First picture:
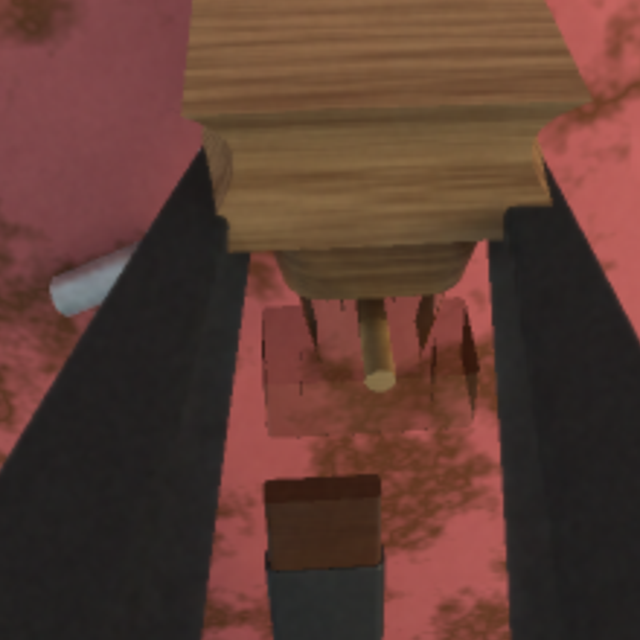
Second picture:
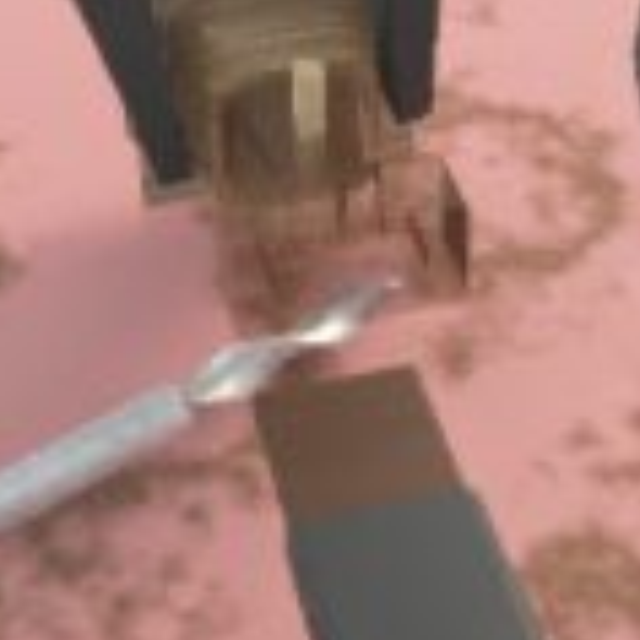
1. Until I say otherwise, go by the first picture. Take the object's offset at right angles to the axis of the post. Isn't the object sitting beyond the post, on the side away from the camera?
Yes

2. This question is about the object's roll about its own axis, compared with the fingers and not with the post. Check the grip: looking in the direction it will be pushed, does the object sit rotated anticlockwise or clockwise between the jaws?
It sits rotated anticlockwise between the jaws.

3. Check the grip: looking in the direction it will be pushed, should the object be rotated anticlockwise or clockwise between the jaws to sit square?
It should be rotated clockwise between the jaws.

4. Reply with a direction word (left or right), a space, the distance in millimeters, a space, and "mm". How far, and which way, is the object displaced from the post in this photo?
right 7.7 mm

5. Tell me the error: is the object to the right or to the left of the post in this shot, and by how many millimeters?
To the right, 7.7 millimeters

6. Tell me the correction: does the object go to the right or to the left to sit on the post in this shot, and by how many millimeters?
To the left, 7.7 millimeters
